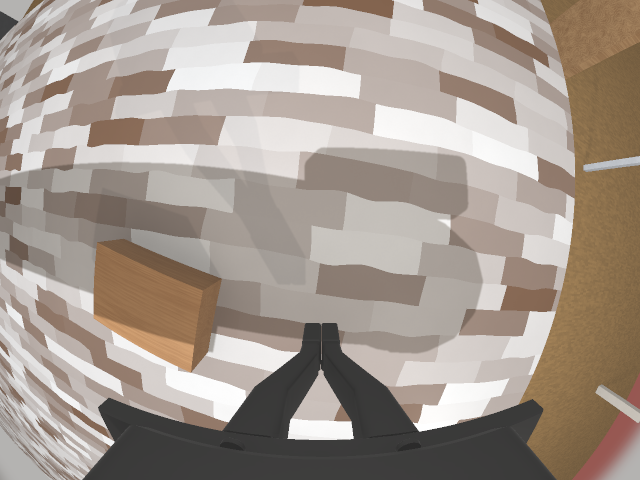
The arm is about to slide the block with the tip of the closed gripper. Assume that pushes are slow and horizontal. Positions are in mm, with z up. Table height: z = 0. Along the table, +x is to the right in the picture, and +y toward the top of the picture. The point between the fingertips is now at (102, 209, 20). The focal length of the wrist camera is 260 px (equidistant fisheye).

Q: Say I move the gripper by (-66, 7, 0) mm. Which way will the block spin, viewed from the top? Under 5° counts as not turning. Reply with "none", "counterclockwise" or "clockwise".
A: none

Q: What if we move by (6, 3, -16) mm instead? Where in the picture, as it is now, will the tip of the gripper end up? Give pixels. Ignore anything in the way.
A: (332, 318)

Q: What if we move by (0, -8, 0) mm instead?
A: (321, 352)

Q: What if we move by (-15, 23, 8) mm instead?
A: (283, 293)

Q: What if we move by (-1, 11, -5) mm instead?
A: (319, 311)
